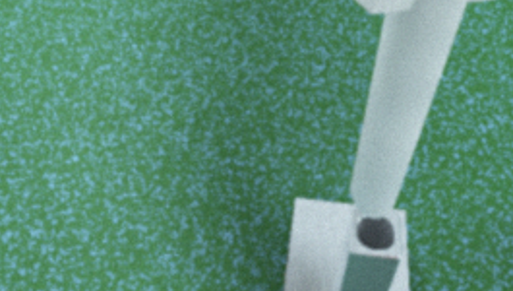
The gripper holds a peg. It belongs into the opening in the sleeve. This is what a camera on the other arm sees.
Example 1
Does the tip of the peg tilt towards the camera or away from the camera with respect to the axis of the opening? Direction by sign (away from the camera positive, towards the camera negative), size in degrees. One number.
19
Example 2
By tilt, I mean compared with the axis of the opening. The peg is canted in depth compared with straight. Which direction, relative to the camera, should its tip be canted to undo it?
Toward the camera
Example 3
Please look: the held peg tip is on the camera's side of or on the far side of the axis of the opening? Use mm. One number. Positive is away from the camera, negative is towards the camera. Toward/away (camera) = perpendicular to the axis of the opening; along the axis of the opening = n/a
-5
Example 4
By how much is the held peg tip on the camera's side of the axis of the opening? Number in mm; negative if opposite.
5
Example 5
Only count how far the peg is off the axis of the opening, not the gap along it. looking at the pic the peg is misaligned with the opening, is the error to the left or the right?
to the left
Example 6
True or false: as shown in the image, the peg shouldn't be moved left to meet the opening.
True
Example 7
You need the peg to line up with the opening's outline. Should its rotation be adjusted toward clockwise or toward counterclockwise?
It should be adjusted toward clockwise.
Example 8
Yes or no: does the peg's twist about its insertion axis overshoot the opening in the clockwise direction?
No
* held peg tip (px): [371, 194]
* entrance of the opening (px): [375, 231]
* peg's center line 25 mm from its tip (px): [385, 145]
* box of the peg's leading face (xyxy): [350, 172, 393, 218]
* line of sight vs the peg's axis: 31 degrees
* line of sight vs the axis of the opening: 46 degrees
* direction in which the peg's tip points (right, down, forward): [0.09, 0.35, 0.93]
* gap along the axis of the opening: 18 mm
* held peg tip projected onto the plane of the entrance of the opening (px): [360, 238]
